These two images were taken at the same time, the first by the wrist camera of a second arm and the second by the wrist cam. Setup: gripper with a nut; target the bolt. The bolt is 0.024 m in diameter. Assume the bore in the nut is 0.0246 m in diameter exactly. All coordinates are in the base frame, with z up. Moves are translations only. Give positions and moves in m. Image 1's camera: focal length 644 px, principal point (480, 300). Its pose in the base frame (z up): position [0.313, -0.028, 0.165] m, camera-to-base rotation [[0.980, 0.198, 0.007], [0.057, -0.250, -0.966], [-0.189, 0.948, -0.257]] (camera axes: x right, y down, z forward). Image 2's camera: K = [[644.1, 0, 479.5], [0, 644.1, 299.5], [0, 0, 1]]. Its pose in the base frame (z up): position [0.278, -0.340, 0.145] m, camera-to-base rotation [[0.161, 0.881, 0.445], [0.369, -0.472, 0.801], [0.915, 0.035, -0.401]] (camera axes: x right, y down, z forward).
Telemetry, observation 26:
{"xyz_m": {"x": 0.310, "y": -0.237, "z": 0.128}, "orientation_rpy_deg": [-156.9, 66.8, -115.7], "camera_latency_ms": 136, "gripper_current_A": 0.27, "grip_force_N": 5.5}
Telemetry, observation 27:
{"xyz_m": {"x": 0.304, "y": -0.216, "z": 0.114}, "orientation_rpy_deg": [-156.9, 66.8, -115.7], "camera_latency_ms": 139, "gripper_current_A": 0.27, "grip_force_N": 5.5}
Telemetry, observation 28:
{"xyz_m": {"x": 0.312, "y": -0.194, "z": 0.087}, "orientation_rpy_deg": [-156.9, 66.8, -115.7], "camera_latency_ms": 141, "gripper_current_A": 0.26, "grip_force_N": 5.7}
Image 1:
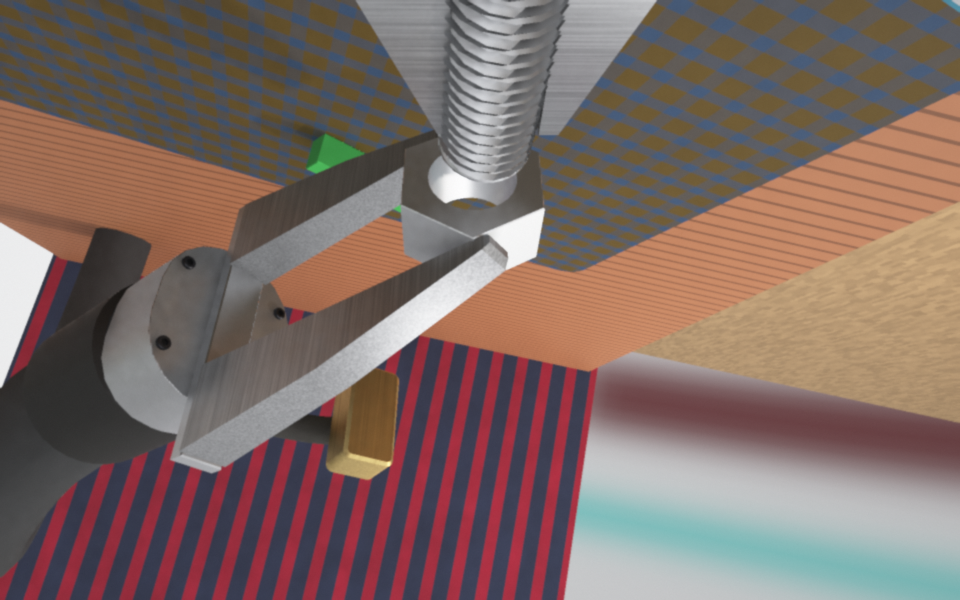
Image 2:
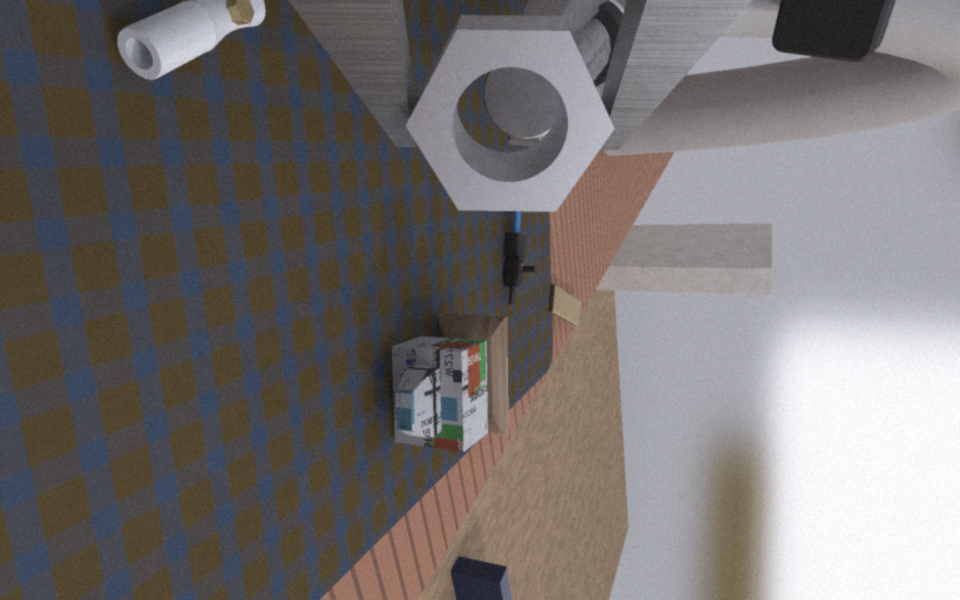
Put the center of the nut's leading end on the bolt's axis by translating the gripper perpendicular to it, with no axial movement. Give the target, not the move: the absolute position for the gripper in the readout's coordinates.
{"x": 0.314, "y": -0.194, "z": 0.087}

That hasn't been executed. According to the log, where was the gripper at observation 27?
{"x": 0.304, "y": -0.216, "z": 0.114}
